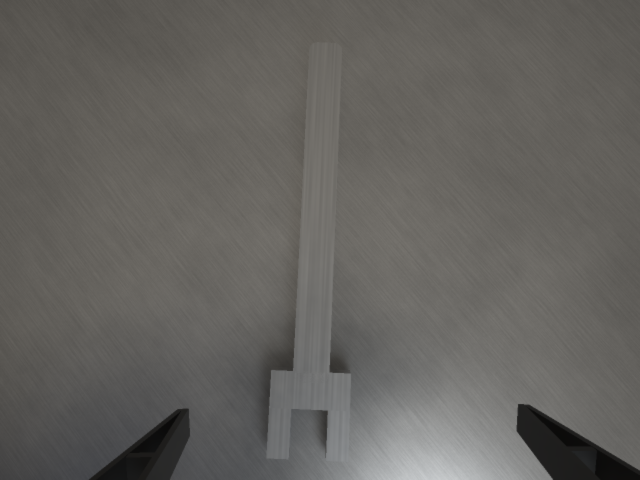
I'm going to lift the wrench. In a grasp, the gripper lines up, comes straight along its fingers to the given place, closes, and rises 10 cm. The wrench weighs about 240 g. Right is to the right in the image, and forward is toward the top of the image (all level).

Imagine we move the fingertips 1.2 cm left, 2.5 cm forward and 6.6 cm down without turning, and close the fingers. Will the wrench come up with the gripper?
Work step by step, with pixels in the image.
Open fingertips: (208, 317) and (416, 315)
Their height above the table: 0.7 cm
Way in: clear.
The fingers overlap it by 0.3 cm from their tips.
Width at the pads: 1.5 cm
Once gripped, the pads press on it head-on.
Weight: about 240 g
Center of mass: (316, 258)
The pads can hold that.
Answer: Yes.

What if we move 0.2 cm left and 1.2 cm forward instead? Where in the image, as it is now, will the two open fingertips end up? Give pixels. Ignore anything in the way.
(185, 378) and (509, 374)

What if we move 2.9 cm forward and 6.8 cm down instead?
(237, 308) and (442, 306)
